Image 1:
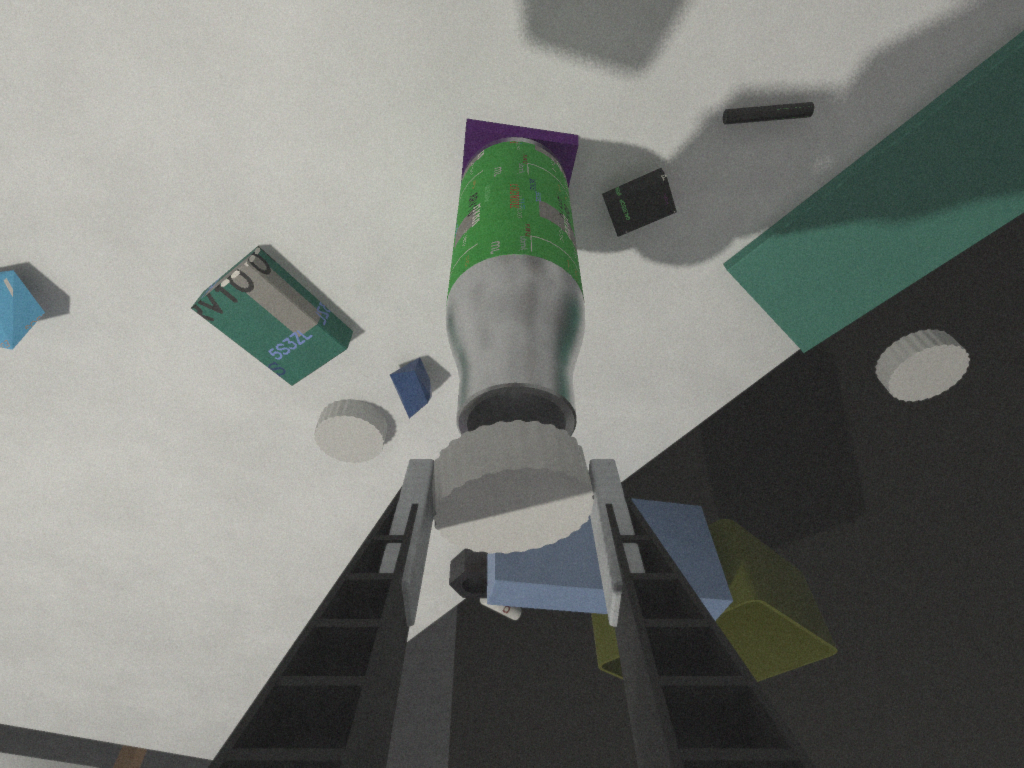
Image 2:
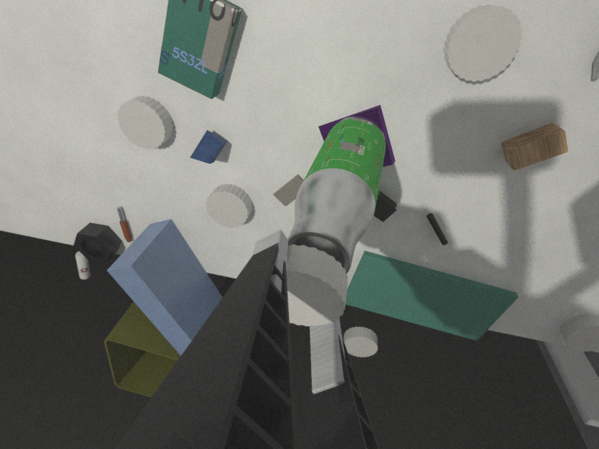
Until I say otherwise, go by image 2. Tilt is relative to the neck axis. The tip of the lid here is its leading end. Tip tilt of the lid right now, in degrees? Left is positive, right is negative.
+5°
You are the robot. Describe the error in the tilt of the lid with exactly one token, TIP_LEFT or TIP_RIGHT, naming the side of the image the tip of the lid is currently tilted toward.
TIP_LEFT
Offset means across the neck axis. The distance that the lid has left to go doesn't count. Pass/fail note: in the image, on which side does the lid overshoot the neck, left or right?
Left
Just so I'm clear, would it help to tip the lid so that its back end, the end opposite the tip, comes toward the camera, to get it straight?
Yes
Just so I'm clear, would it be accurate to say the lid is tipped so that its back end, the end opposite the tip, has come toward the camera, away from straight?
No
